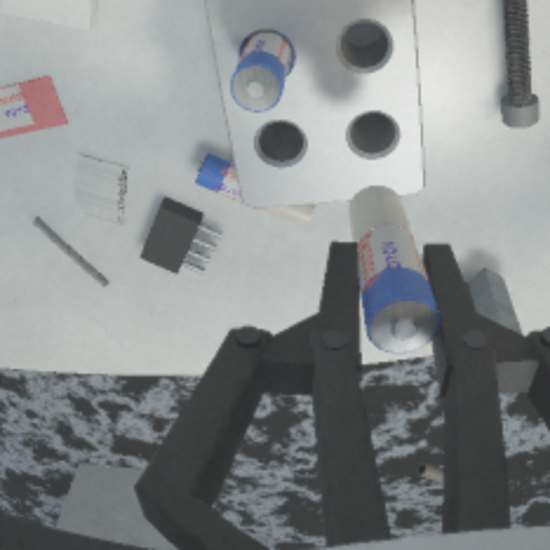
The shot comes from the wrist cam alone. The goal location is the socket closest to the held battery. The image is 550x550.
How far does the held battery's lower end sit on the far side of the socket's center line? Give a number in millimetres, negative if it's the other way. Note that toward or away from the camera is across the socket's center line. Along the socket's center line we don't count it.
1.2
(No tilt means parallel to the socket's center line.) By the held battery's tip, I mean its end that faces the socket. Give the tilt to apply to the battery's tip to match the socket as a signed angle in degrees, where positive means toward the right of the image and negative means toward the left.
+4°
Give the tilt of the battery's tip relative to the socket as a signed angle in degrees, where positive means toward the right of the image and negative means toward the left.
-4°
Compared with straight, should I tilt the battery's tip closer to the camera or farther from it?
Closer to the camera.
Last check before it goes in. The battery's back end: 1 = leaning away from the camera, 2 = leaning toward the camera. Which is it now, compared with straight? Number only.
2
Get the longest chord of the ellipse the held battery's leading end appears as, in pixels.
55 px
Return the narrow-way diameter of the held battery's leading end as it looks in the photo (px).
47 px
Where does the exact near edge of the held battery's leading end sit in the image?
[372, 184]
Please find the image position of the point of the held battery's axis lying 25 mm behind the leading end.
[387, 259]
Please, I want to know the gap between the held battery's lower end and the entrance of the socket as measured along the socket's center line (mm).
40.9 mm
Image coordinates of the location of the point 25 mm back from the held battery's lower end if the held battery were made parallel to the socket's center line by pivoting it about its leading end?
[380, 268]
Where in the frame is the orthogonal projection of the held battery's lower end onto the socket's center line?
[380, 204]
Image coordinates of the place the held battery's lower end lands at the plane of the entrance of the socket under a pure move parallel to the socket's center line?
[368, 139]
